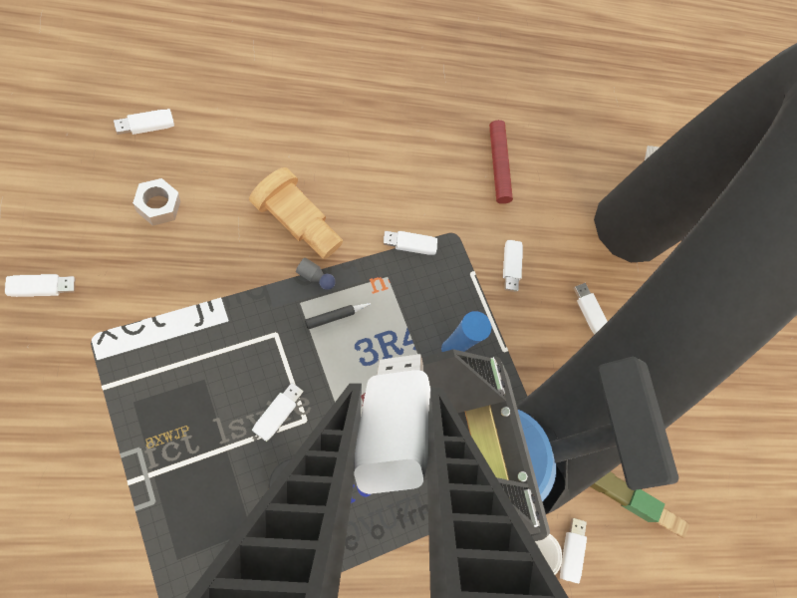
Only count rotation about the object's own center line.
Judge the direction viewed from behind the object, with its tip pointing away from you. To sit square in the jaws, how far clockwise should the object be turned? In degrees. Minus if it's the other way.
14
